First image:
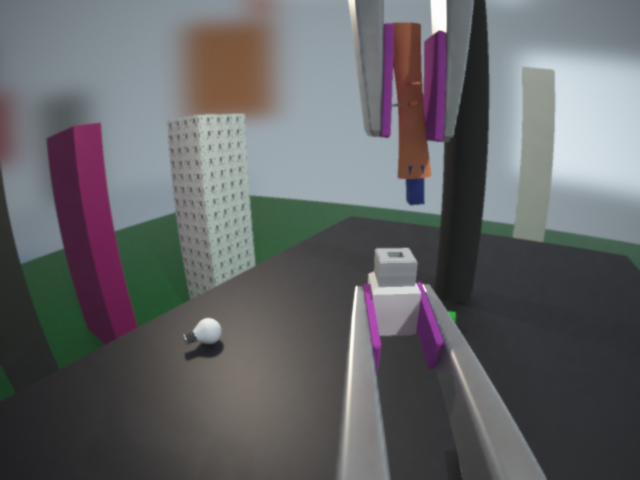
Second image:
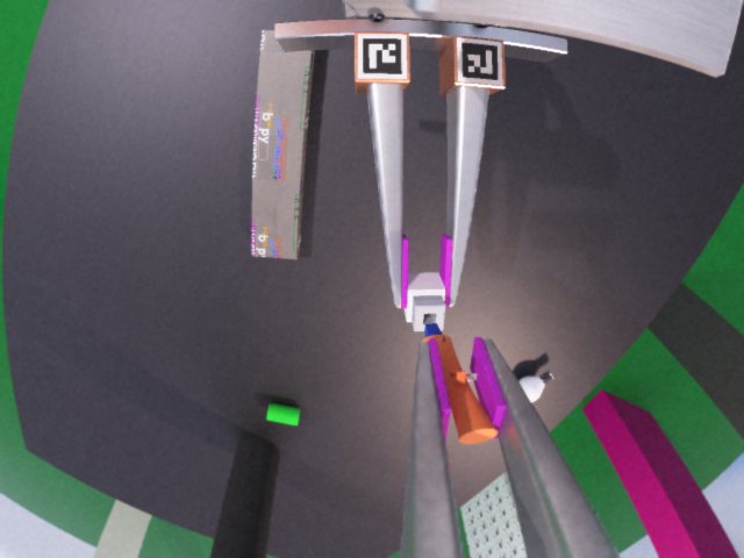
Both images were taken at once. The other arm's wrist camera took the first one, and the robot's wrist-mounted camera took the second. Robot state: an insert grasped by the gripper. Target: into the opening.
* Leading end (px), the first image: (415, 202)
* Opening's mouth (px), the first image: (395, 254)
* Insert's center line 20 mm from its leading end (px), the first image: (411, 120)
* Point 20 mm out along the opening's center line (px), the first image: (399, 183)
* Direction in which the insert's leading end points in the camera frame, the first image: [0.10, 0.93, 0.36]
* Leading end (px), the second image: (430, 328)
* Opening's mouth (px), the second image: (429, 319)
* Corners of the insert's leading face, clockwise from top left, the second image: (424, 323), (437, 322), (436, 333), (424, 335)
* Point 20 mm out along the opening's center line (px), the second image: (440, 355)
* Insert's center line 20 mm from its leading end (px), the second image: (449, 370)
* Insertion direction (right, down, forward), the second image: [-0.03, -0.44, 0.90]
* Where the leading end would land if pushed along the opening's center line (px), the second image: (422, 301)
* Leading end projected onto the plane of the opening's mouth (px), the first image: (411, 264)
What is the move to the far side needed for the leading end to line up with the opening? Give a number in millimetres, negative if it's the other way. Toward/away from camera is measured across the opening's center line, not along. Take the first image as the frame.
6.1
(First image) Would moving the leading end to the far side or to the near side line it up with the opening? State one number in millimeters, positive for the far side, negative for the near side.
6.1
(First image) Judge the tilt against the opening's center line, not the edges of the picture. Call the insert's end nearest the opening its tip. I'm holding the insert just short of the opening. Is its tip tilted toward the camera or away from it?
Away from the camera.
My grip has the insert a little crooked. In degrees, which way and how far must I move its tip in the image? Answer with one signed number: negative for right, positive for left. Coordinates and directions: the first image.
4°
